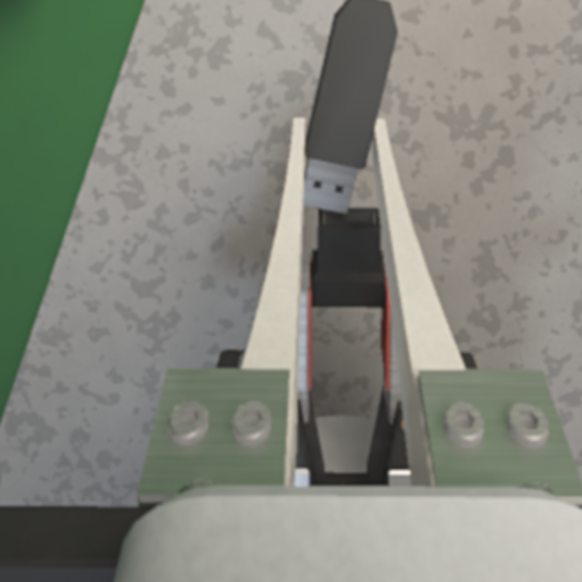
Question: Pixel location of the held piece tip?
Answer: (322, 205)
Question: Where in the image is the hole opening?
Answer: (348, 217)
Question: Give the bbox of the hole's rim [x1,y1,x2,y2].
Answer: [322, 210, 375, 224]
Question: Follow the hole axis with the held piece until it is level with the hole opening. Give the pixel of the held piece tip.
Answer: (322, 211)
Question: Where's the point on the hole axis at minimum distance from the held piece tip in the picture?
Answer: (349, 210)
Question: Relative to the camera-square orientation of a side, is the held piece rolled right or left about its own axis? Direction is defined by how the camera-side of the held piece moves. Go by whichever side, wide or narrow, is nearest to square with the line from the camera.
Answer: right
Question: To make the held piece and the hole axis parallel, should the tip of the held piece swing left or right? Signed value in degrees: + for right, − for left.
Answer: +12
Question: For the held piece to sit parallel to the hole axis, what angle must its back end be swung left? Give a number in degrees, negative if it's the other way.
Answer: +12
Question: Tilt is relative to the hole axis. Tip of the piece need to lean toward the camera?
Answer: No
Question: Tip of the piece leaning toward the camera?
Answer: Yes
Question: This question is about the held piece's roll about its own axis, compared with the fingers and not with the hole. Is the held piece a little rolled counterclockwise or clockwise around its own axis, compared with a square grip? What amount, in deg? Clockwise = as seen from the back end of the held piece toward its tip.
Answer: counterclockwise, 2°
